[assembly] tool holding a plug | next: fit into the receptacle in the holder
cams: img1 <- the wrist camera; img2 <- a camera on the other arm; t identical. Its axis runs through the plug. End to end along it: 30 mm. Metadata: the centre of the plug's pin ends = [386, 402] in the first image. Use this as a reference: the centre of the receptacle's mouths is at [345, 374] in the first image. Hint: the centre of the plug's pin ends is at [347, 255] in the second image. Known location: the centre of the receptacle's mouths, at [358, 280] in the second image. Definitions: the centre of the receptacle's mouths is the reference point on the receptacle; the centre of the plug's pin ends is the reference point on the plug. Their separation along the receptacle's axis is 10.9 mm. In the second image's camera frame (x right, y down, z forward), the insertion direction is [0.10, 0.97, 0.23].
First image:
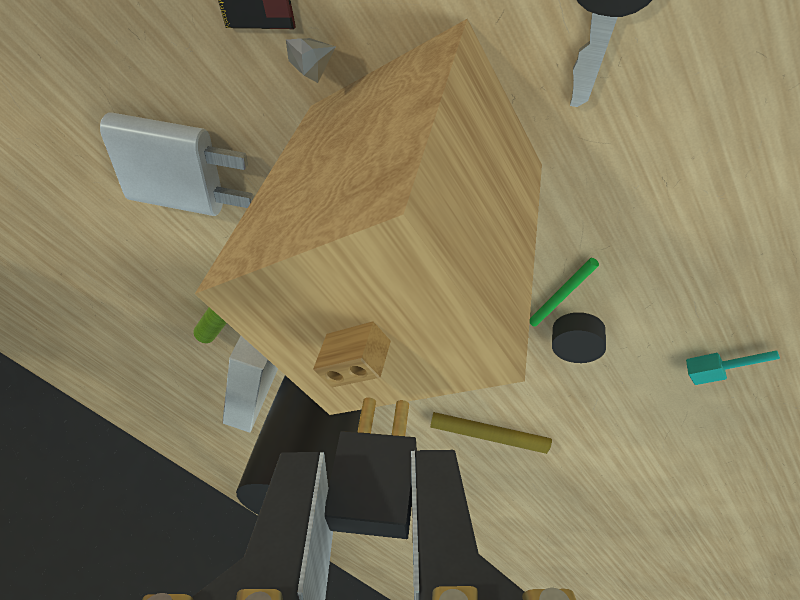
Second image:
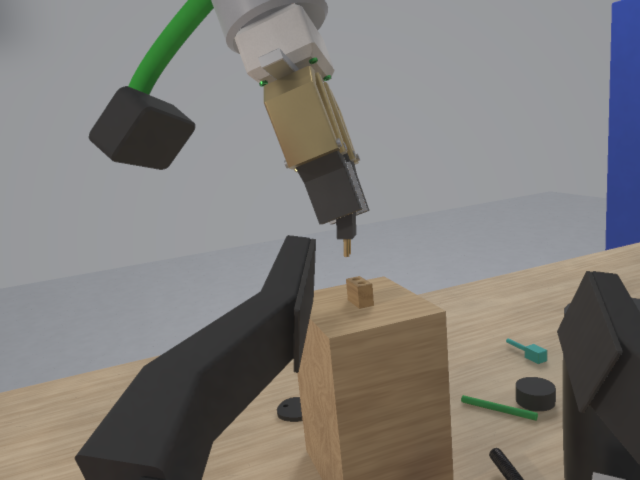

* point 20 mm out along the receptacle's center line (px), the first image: [323, 441]
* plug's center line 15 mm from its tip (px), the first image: [376, 460]
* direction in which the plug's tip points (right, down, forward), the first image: [0.12, -0.76, 0.64]
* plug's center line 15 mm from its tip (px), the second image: [346, 229]
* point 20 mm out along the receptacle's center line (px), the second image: [355, 245]
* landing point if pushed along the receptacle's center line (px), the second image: [349, 273]
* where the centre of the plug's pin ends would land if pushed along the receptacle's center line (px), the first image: [395, 365]
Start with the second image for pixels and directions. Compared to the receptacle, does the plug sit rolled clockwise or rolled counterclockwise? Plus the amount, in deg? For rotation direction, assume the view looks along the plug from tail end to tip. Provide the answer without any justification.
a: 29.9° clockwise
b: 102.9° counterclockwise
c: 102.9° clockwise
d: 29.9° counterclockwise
a
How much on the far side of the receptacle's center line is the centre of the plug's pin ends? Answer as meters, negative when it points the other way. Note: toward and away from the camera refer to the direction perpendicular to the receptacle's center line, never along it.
0.0150
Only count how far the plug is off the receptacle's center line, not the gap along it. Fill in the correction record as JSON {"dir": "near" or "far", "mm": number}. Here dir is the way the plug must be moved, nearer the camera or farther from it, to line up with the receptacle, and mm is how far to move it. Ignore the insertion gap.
{"dir": "near", "mm": 15.0}
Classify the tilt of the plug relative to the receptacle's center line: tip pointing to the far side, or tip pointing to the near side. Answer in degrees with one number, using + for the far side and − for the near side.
-4.5
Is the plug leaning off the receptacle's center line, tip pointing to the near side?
yes
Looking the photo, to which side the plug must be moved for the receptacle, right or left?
Right
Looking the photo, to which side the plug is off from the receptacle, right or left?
Left
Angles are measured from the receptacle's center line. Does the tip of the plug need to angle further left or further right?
Further right
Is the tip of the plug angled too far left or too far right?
Too far left
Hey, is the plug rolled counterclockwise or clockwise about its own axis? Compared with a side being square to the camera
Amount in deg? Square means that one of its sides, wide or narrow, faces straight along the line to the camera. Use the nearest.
8.4° clockwise
